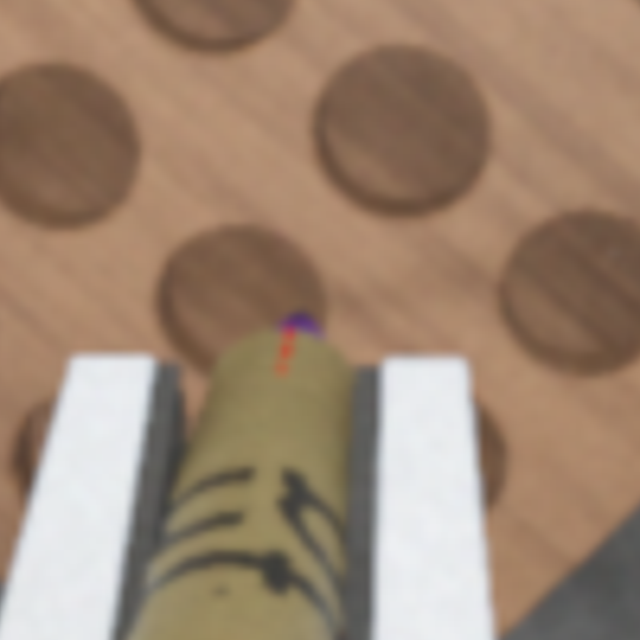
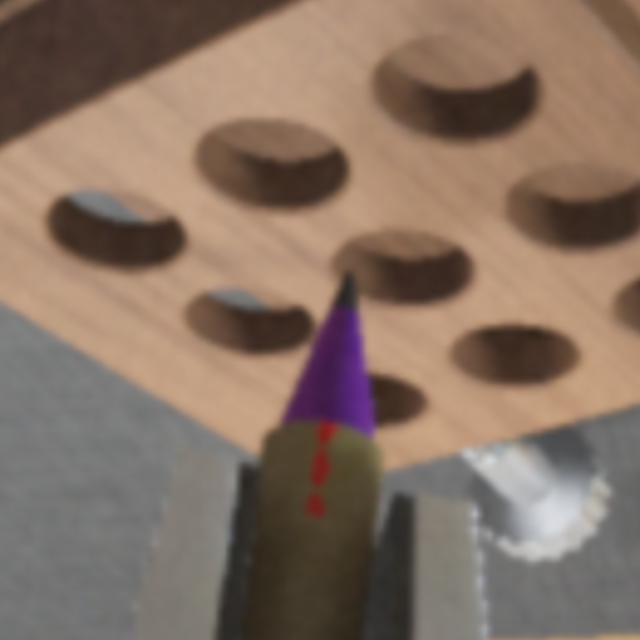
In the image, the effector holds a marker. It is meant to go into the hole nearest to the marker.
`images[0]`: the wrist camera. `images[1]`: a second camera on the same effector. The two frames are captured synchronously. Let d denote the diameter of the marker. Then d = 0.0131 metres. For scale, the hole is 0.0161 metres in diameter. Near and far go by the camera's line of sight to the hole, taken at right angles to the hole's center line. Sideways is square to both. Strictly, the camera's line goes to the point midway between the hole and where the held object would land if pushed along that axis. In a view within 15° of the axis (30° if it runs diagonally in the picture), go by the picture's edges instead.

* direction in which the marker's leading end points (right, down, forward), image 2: [0.09, -0.83, 0.55]
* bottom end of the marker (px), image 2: [349, 274]
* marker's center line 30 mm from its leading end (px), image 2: [312, 521]
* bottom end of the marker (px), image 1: [302, 316]
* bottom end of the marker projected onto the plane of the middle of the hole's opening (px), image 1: [304, 311]
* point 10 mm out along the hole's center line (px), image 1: [224, 347]
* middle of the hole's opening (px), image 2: [403, 272]
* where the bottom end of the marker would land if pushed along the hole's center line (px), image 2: [350, 263]
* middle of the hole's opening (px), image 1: [240, 310]
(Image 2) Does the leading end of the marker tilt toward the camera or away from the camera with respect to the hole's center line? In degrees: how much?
0°
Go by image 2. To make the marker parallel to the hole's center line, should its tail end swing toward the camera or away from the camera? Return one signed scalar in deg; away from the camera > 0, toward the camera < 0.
0
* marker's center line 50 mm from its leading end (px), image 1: [254, 550]
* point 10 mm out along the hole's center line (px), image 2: [398, 349]
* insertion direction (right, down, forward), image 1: [0.05, -0.21, 0.98]
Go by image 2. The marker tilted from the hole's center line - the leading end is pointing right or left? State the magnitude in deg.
right, 3°
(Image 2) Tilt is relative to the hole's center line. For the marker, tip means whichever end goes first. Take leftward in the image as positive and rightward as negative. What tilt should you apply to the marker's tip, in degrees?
3°
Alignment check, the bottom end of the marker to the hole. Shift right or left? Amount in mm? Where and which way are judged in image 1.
left, 6 mm
